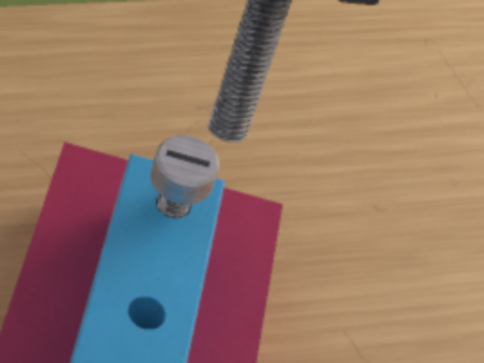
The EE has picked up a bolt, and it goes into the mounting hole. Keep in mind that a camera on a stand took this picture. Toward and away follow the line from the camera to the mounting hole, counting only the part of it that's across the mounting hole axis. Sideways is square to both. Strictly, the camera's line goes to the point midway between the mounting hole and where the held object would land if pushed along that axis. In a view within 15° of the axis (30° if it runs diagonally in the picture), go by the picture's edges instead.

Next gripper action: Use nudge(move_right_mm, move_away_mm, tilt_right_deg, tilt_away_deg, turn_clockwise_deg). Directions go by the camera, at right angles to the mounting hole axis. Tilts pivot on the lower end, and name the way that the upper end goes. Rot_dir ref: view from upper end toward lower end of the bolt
nudge(-3.6, -7.4, 1, -17, 0)
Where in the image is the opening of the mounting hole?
(146, 312)
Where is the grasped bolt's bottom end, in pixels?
(226, 131)
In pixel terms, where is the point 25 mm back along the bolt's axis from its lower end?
(262, 22)
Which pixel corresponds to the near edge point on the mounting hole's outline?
(141, 328)
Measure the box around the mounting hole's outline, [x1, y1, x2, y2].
[128, 296, 165, 329]
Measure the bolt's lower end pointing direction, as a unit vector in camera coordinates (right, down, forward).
[-0.17, 0.85, 0.50]
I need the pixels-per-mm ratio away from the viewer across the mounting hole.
3.7
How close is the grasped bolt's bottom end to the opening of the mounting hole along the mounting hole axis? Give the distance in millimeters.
58.9 mm
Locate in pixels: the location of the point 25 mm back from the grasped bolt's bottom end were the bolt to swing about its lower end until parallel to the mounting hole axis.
(257, 44)
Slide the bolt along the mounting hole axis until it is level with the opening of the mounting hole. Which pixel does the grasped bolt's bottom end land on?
(170, 292)
